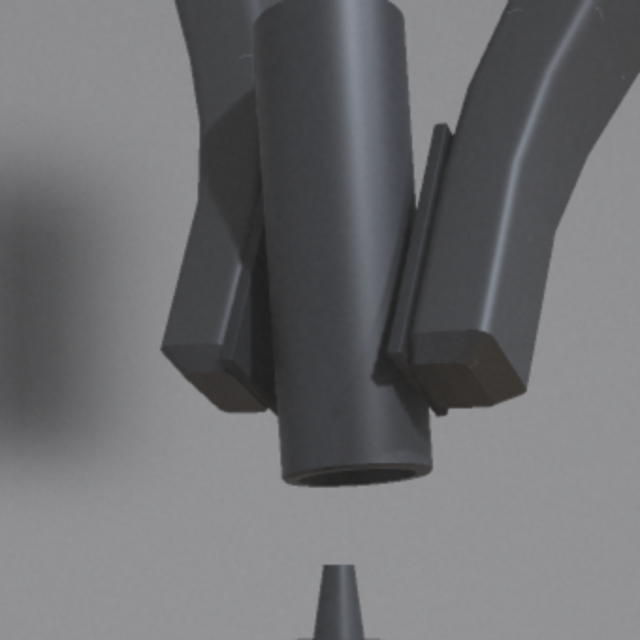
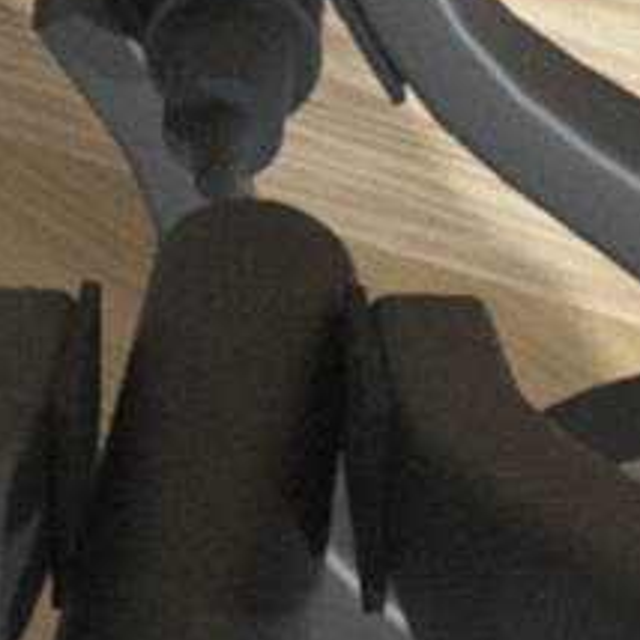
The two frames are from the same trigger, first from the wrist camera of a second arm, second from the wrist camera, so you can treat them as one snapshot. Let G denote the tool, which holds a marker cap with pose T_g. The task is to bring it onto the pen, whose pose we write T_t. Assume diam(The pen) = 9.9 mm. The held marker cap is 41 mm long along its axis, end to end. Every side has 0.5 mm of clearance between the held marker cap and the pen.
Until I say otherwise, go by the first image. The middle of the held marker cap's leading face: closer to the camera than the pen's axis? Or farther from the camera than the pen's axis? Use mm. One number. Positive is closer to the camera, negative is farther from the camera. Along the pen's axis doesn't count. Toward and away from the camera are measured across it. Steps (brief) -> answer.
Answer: The first image: leading end at (357, 477), pen at (338, 565)
The second image: leading end at (255, 280), pen at (215, 183)
Let g be the gap along the axis, d the offset away from the first image's camera, and s the offset to the right in the first image
s ≈ 1.8 mm
In the first image it looks 8.0 mm out along the axis: 1.0 g - 0.05 d = 8.0
In the second image it looks 6.1 mm out along the axis: 0.55 g - 0.7 d - 0.45 s = 6.1
Solving: g = 7.8 mm, d = -3.7 mm
=> 3.7
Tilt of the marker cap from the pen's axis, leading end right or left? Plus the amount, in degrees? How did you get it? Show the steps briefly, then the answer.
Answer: Leading end at (357, 477)
30 mm back along its center line: (336, 147)
If it were straight, that would be at (357, 146)
The difference has a component of 21.7 px left
At about 10.98 px/mm, that's 21.7 / 10.98 = 2.0 mm
Its back end leans asin(2.0 / 30) = 4° that way, so its leading end points right
=> right, 4°
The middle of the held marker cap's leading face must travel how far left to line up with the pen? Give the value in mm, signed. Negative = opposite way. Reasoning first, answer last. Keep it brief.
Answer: Leading end at (357, 477), pen at (338, 565)
Gap along the axis ≈ 7.8 mm
Pushed straight on, it lands at (357, 563)
Its miss has a component of 18.8 px right
Scale that way ≈ 10.72 px/mm
Offset = 18.8 / 10.72 = 1.8 mm
=> 1.8
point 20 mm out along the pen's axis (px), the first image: (338, 352)
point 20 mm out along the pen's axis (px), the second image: (193, 360)
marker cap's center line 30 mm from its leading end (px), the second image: (192, 608)
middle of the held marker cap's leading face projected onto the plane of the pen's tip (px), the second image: (261, 215)
